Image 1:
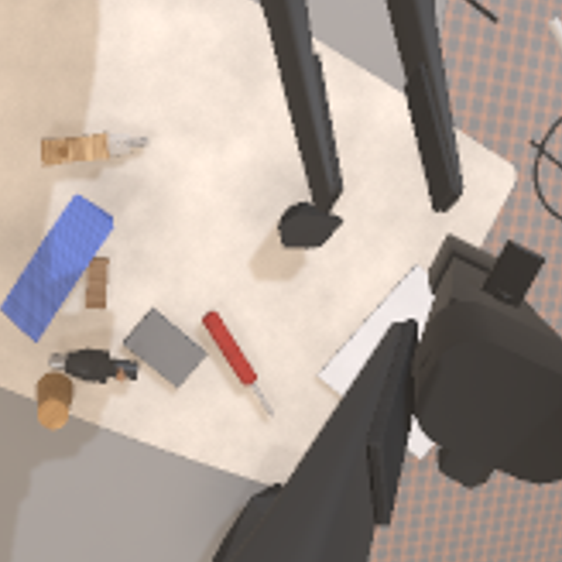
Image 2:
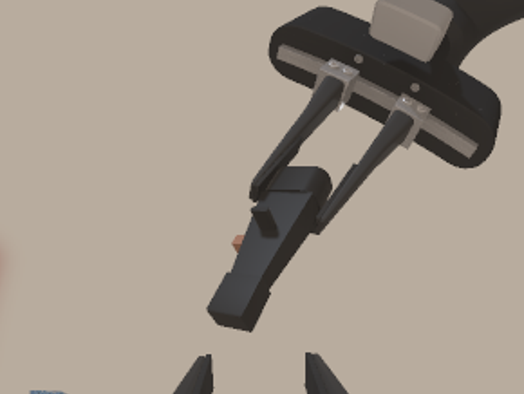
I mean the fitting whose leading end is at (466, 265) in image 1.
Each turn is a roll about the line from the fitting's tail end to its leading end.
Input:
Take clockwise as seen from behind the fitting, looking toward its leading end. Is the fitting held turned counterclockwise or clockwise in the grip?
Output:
Clockwise

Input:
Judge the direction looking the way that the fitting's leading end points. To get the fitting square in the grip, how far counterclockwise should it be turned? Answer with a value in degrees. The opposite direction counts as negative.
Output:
30.0

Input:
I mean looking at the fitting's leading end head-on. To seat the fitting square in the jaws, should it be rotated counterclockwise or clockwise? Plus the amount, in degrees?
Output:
Clockwise, 30.0°

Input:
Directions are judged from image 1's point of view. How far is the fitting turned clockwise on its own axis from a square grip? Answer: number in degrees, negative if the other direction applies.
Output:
30.0
